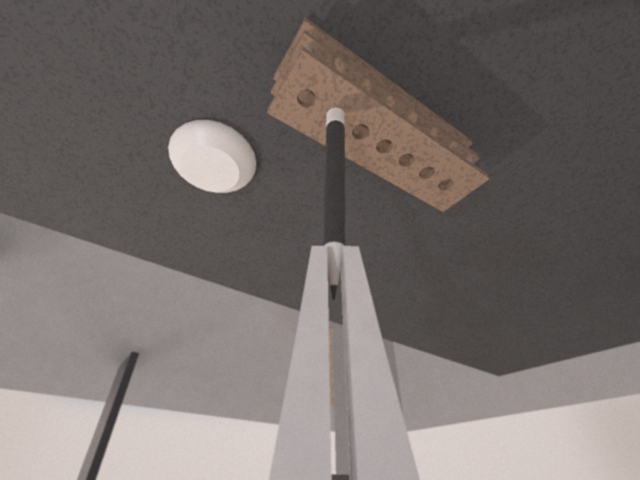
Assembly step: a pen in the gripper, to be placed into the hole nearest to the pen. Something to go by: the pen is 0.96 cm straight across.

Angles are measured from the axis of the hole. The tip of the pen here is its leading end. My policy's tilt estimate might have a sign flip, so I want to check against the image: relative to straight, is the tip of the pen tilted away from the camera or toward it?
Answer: The tip is tilted toward the camera.

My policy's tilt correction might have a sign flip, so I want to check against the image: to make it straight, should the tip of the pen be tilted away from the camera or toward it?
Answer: The tip should be tilted away from the camera.

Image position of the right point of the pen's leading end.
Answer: (342, 113)

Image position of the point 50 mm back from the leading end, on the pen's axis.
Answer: (334, 188)

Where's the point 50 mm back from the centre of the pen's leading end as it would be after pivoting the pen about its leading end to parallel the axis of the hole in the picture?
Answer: (338, 176)

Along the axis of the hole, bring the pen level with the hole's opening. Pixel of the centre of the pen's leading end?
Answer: (335, 108)

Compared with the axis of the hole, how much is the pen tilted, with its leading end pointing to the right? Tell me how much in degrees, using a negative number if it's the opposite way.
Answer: 2

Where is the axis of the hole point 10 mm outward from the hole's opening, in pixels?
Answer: (335, 126)

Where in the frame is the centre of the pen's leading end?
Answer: (335, 114)

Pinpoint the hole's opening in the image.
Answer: (334, 115)

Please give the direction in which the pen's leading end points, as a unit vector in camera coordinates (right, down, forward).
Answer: [0.04, -0.87, 0.49]

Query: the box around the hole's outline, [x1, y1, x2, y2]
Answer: [325, 107, 343, 124]

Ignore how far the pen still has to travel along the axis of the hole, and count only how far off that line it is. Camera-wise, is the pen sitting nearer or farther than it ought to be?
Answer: nearer

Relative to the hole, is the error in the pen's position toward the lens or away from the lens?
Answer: Toward the lens

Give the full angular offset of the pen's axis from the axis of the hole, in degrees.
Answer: 9°
